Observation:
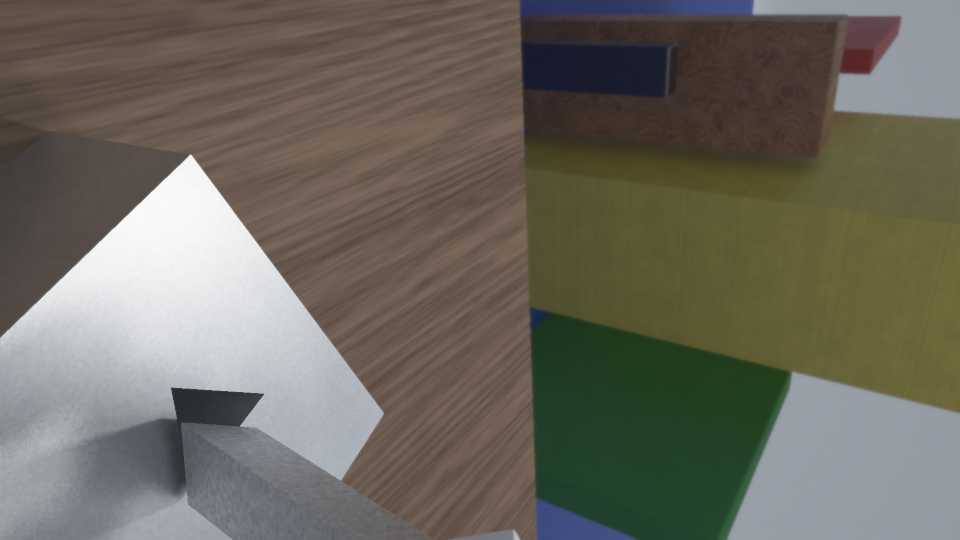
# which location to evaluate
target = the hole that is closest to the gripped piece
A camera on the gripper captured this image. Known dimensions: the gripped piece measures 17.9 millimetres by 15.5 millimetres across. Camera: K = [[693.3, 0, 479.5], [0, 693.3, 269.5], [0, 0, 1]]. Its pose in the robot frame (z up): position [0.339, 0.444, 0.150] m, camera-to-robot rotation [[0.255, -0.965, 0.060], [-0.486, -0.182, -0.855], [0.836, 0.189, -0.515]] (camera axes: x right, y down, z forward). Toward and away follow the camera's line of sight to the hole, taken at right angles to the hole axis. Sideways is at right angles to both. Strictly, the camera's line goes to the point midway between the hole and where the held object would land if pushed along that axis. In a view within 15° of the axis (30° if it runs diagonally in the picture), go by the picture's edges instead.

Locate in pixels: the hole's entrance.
[211, 423]
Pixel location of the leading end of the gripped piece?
[210, 451]
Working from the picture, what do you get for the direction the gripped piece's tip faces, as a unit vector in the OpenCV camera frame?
[-0.80, -0.28, 0.53]
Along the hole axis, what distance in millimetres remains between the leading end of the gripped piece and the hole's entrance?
3 mm
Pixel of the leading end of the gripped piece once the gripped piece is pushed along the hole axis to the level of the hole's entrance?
[201, 446]
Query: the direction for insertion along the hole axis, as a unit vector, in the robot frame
[0.00, 0.00, -1.00]
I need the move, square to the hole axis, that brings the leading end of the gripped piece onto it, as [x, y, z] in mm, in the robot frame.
[4.4, -0.7, 0.0]
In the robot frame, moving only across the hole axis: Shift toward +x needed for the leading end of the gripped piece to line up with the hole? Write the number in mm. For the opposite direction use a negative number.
4
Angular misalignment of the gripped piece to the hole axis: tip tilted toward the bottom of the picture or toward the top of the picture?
Up
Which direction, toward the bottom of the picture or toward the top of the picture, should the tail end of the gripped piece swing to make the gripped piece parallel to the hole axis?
Up
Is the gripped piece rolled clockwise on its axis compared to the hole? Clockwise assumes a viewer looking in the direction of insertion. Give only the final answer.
Yes
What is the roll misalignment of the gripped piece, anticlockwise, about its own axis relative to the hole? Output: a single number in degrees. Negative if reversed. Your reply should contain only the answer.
-2.7
